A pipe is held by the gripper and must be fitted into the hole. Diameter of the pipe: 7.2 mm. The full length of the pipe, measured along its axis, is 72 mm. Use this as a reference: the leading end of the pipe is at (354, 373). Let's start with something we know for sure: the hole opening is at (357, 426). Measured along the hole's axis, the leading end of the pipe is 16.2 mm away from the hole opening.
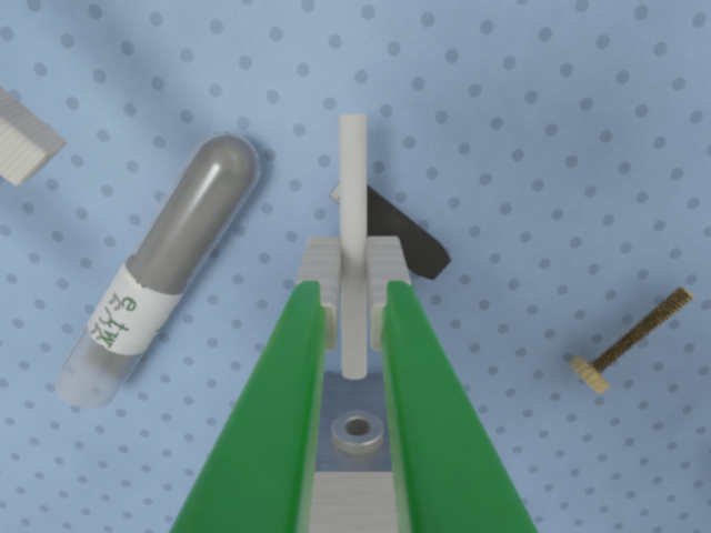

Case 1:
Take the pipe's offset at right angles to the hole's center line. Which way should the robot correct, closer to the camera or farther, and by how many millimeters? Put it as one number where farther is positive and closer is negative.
-2.9 mm
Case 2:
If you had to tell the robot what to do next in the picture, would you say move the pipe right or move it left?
I'd say move it right.
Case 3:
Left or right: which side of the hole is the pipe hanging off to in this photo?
left
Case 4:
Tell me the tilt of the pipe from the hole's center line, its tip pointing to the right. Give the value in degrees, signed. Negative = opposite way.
0
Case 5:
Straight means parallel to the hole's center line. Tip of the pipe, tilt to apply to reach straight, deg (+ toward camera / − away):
-6°
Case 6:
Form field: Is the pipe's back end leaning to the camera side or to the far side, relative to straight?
The back end leans 6° to the far side.
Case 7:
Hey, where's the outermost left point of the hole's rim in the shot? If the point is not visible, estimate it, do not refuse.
(344, 426)
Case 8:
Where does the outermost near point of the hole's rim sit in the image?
(357, 435)
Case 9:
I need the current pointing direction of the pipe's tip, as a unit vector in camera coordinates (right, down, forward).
[0.01, 0.98, 0.22]
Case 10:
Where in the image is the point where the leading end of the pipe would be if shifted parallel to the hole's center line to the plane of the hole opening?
(354, 419)
